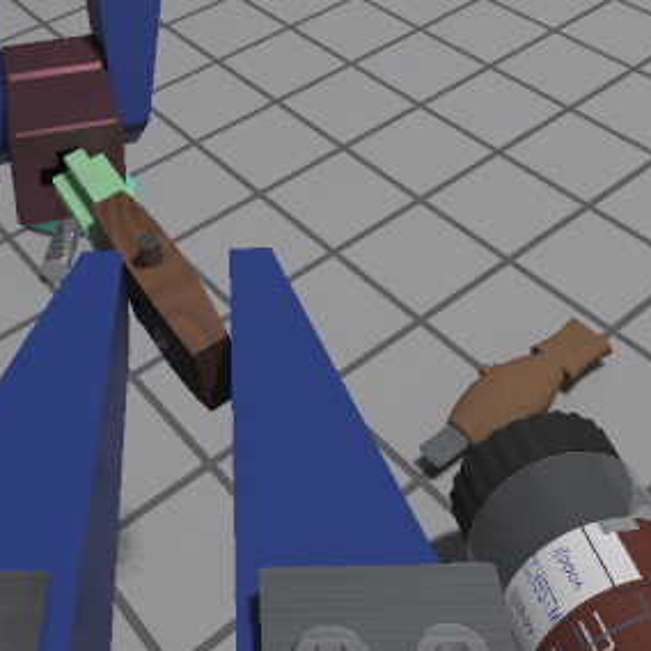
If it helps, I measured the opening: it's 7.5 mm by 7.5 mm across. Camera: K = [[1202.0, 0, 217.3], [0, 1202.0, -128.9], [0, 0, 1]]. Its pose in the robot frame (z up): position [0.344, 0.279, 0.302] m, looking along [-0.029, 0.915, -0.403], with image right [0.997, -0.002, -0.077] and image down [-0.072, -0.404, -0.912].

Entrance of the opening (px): (70, 174)
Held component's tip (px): (79, 172)
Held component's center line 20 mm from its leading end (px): (143, 264)
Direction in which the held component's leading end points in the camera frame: [-0.46, -0.32, 0.83]
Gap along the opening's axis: 1.0 mm
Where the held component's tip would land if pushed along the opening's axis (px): (78, 168)
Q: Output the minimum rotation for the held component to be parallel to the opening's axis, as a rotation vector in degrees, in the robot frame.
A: [0, 0, -14]
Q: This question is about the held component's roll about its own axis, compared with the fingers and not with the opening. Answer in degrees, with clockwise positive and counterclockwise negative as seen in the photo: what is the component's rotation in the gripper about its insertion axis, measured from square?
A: -12.4°
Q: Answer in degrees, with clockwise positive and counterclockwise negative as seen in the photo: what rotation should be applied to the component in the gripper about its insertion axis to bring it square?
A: +12.4°
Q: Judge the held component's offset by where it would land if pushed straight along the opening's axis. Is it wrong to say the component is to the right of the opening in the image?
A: No
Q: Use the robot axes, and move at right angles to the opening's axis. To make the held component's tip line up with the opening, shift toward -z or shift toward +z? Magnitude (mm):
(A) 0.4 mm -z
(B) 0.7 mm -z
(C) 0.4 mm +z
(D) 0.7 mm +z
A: B
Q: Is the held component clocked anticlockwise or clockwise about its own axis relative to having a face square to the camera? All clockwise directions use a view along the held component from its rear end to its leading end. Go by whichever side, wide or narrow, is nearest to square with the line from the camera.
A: Clockwise
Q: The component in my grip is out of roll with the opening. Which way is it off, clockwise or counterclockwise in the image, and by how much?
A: Counterclockwise, by 11.9°.
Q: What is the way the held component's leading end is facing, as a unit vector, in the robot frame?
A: [-0.46, 0.89, 0.00]
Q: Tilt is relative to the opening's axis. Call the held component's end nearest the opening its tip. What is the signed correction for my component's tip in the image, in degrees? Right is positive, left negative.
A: 14.3°
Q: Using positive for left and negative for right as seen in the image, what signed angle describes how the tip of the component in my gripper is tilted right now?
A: 14.3°
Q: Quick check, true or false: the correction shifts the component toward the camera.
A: False
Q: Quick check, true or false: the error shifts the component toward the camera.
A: True
